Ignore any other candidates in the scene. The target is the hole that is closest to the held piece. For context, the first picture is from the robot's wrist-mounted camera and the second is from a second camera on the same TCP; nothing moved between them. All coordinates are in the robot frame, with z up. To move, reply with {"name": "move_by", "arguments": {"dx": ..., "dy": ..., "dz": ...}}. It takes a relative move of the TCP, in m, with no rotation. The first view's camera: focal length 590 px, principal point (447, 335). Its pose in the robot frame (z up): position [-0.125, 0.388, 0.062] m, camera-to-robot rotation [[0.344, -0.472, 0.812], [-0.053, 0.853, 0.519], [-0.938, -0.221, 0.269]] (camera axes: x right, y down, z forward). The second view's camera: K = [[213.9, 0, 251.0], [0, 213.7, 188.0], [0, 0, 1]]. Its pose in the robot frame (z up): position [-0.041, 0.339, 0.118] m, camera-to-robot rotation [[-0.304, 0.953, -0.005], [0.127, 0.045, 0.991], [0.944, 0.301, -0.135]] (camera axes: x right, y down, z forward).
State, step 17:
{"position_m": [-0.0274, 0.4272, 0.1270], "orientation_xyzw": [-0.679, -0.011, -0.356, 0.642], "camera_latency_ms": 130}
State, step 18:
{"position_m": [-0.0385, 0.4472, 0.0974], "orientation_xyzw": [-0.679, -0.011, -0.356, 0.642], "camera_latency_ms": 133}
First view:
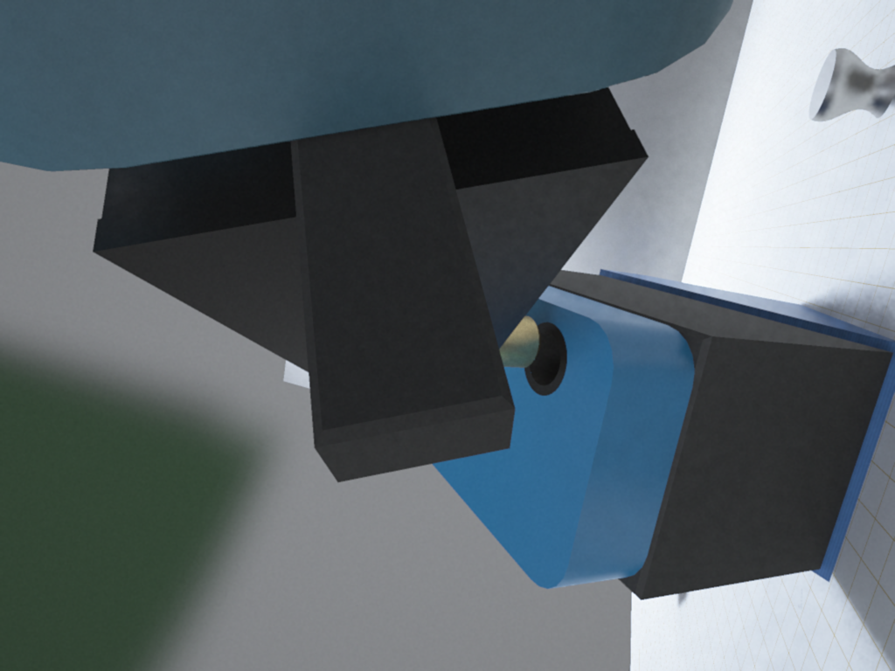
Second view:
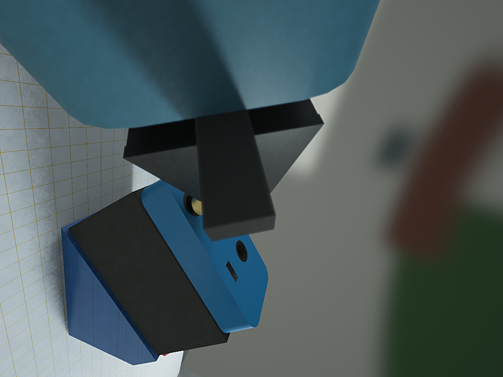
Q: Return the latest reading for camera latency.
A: 133 ms

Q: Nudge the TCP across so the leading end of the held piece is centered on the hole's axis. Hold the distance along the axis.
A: {"name": "move_by", "arguments": {"dx": -0.0023, "dy": 0.0021, "dz": -0.0013}}
